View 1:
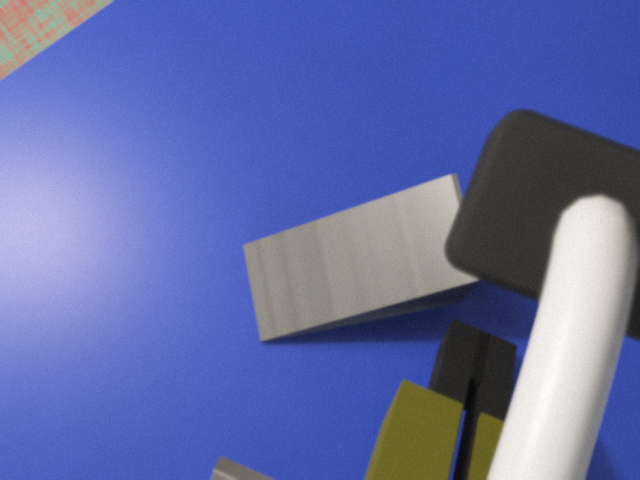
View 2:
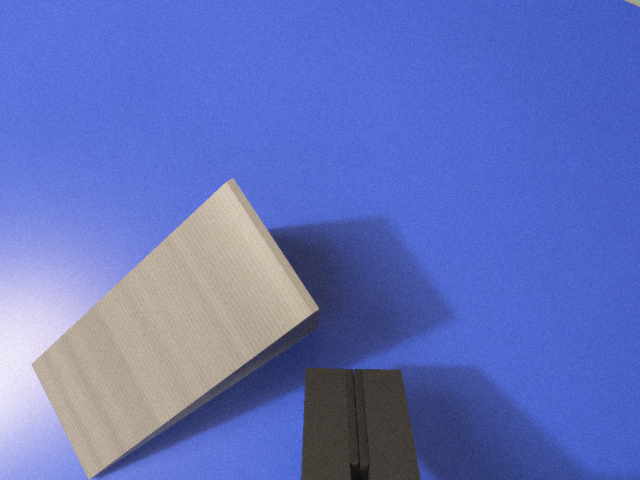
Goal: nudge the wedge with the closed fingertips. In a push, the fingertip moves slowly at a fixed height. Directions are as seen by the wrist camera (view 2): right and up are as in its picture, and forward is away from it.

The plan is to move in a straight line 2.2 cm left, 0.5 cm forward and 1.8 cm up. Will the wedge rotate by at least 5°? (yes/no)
yes
